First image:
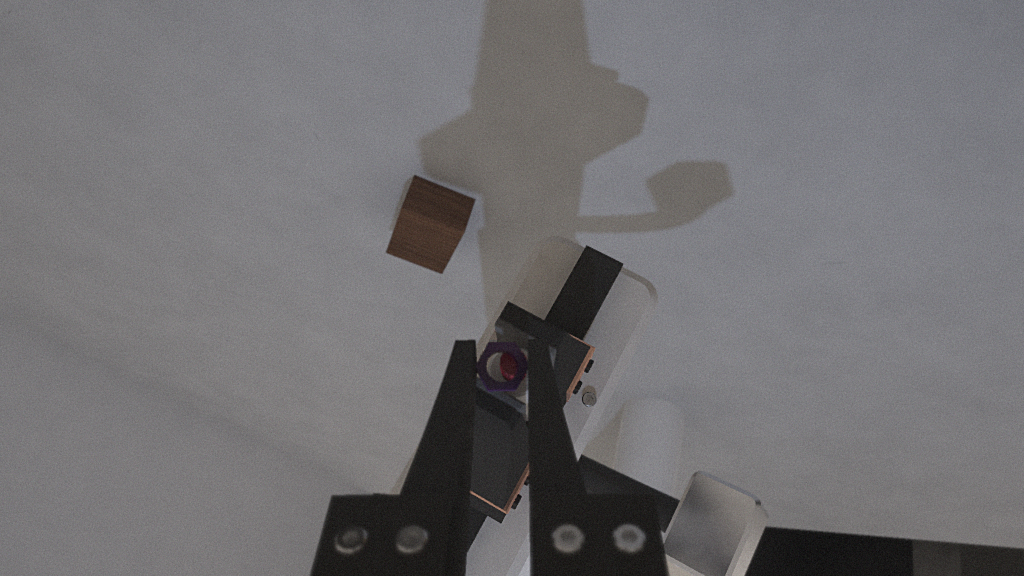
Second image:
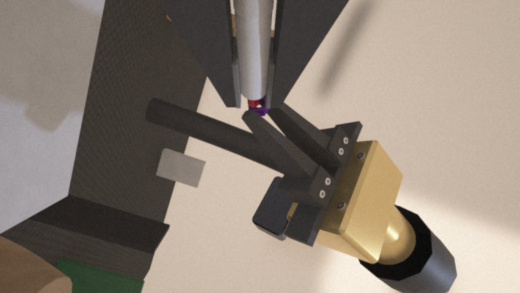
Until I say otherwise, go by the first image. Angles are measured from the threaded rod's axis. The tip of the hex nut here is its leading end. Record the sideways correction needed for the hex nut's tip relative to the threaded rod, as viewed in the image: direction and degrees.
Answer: Right, 6.0°
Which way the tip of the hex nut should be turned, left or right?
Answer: It should be turned to the right.
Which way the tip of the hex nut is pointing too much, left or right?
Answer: It points too much to the left.
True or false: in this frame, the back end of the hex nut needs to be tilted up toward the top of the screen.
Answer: True
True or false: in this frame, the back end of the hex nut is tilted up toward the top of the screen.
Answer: False
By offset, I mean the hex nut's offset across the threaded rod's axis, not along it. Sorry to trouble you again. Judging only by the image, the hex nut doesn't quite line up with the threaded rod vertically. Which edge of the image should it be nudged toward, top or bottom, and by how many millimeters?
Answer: Top, 2 mm
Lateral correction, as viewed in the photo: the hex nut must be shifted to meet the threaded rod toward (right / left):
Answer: Right
